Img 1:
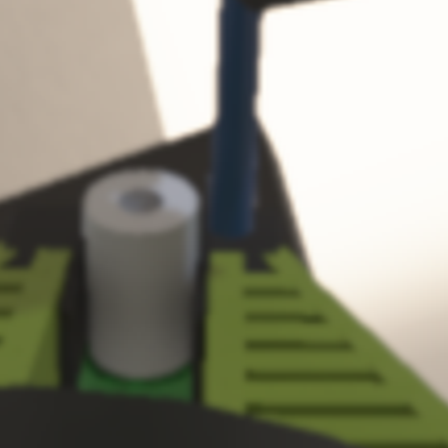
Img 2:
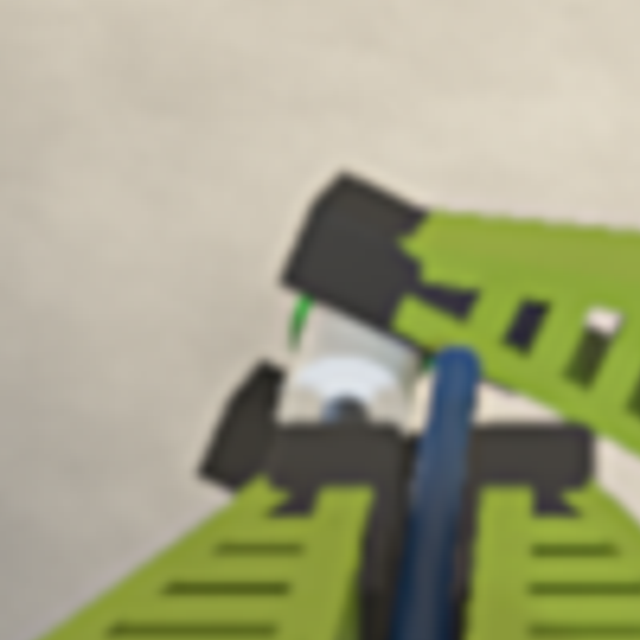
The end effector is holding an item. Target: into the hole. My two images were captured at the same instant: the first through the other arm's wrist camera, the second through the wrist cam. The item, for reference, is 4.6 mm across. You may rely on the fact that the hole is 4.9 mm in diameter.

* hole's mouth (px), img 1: [141, 201]
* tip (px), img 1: [230, 225]
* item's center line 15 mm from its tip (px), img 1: [236, 98]
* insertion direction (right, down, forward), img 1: [-0.04, 0.87, 0.50]
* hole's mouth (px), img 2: [345, 417]
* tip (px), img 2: [457, 367]
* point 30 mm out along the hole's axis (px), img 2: [308, 574]
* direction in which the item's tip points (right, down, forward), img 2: [-0.03, -0.32, 0.95]
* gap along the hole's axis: 0.0021 m
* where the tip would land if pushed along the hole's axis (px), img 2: [458, 358]
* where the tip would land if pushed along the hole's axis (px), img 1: [230, 242]

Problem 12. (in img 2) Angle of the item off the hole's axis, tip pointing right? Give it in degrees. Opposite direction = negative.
0

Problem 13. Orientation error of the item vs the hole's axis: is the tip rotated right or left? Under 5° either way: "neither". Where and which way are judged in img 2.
neither

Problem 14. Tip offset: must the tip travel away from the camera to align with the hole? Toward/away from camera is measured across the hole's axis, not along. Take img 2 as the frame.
yes

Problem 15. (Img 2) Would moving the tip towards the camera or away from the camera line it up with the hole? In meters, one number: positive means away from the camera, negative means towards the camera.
0.0078

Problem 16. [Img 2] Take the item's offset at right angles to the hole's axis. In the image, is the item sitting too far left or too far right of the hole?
Right

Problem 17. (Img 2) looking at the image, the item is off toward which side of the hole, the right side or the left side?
the right side

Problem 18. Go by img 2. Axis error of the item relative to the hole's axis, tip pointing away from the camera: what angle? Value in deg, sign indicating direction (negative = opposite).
1

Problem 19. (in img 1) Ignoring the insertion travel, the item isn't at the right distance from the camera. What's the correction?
Move it farther from the camera.

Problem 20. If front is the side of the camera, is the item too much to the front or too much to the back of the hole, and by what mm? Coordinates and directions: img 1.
Too much to the front, 7.7 mm.
